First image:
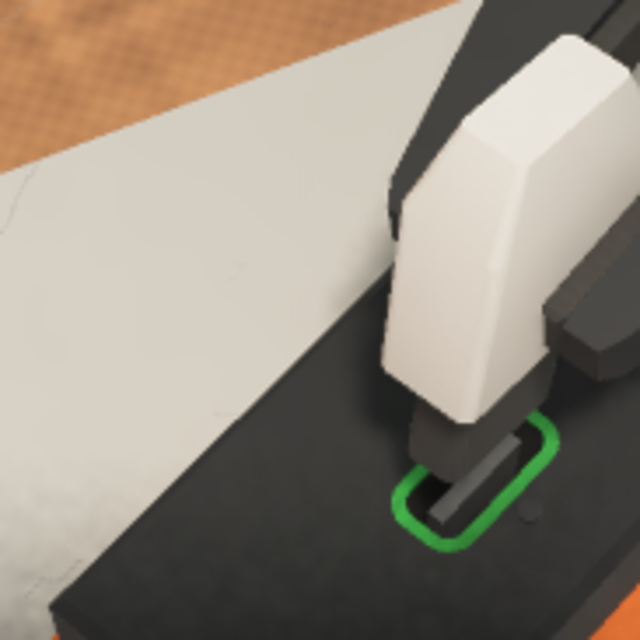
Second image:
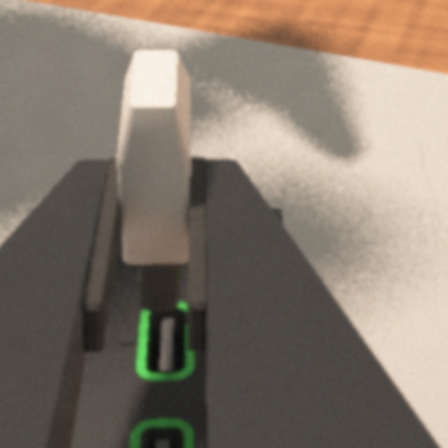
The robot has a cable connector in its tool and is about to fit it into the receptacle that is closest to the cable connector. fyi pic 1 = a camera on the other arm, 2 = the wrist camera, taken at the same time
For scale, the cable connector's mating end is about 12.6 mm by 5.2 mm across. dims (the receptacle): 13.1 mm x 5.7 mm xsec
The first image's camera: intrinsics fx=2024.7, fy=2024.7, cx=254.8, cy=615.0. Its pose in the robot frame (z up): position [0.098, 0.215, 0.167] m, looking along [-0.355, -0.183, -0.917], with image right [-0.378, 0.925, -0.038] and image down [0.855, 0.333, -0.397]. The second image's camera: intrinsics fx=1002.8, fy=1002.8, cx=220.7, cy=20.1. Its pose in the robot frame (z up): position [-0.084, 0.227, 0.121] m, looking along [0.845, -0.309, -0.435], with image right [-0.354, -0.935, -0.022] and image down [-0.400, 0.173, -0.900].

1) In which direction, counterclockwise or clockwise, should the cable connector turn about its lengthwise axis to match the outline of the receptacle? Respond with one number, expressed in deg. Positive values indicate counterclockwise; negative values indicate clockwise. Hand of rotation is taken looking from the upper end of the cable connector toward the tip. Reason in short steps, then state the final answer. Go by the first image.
Across its tip, its midline runs from [452, 403] to [504, 440]
Matched to the receptacle, that would run from [452, 403] to [504, 440]
So it's rolled about 0°
=> 0

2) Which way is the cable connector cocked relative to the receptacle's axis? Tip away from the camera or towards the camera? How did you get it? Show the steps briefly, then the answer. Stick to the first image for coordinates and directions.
If it were straight, the cable connector would be seen about 29° from end-on
It's seen about 36° from end-on
Its upper end leans 36 - 29 = 7° away from the camera, so its tip points towards the camera
=> towards

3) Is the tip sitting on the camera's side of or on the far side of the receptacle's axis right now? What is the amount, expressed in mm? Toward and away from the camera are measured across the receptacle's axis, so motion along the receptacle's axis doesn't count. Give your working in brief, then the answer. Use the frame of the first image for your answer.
The first image: tip at [478, 421], receptacle at [475, 471]
The second image: tip at [160, 277], receptacle at [166, 339]
Let g be the gap along the axis, d the offset away from the first image's camera, and s the offset to the right in the first image
s ≈ -0.3 mm
In the first image it looks 3.8 mm out along the axis: 0.46 g + 0.89 d = 3.8
In the second image it looks 8.4 mm out along the axis: 0.73 g - 0.6 d - 0.33 s = 8.4
Solving: g = 10.4 mm, d = -1.1 mm
=> camera's side, 1.1 mm
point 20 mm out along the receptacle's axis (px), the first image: [492, 345]
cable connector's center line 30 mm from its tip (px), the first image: [536, 149]
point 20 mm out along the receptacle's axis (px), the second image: [159, 226]
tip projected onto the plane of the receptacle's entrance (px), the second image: [164, 334]
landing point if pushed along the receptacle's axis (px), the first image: [470, 483]

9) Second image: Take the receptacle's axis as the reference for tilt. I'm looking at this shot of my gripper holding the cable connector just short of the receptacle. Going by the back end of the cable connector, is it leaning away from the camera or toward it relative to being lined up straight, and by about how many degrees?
Toward the camera, 8°

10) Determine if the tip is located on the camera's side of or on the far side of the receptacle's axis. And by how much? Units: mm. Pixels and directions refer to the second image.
far side, 1.1 mm

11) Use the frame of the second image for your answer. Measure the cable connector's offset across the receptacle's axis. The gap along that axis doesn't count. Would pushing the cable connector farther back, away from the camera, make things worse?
Yes
